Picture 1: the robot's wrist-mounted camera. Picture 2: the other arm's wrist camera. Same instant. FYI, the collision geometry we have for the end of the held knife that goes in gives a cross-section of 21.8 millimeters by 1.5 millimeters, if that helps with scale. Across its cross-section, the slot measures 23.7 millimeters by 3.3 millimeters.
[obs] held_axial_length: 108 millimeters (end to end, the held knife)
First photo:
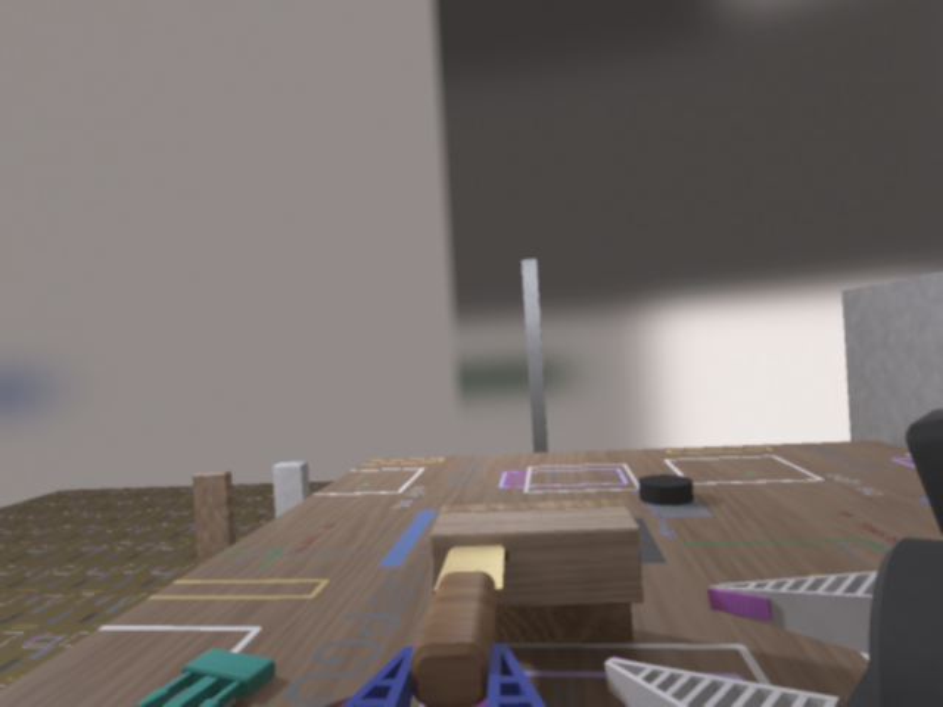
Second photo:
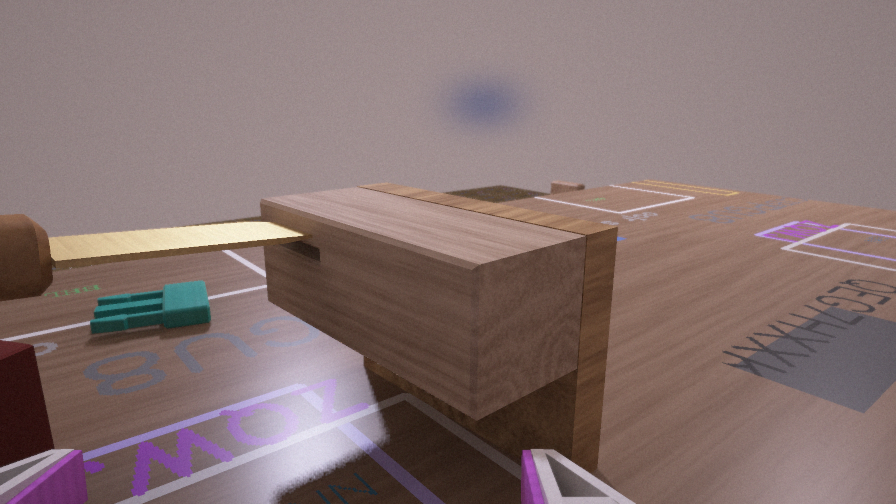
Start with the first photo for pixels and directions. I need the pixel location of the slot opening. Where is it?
[478, 558]
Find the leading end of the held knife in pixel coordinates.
[477, 547]
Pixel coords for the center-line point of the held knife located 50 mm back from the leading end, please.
[468, 589]
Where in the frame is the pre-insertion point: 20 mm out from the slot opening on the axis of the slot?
[474, 577]
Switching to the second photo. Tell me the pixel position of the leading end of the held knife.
[292, 229]
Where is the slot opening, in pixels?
[294, 246]
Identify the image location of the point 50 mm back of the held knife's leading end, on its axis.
[59, 251]
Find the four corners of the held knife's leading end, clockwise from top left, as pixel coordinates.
[275, 222], [312, 234], [312, 237], [275, 224]
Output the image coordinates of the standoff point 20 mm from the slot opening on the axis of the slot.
[216, 261]
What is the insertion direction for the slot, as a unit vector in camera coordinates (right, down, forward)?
[0.73, -0.18, 0.65]
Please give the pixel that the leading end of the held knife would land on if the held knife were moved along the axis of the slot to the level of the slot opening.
[293, 229]
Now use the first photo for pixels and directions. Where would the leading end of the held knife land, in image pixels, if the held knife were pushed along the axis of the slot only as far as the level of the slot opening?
[477, 546]
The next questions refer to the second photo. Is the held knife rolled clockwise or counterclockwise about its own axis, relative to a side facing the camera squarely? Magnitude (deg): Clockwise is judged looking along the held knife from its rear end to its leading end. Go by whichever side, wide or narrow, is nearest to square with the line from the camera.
clockwise, 12 degrees
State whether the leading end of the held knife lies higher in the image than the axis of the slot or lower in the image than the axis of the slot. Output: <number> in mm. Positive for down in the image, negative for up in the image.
-4.5
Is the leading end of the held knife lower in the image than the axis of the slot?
no
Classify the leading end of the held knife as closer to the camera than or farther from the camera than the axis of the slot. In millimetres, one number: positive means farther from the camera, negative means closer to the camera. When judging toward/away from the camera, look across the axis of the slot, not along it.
-1.3
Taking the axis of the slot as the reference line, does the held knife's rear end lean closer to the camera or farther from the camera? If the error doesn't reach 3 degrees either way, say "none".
none
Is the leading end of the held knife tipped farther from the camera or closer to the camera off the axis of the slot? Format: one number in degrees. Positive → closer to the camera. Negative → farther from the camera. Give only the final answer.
-2
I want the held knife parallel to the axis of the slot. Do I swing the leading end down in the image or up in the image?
up
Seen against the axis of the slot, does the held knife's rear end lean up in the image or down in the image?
up
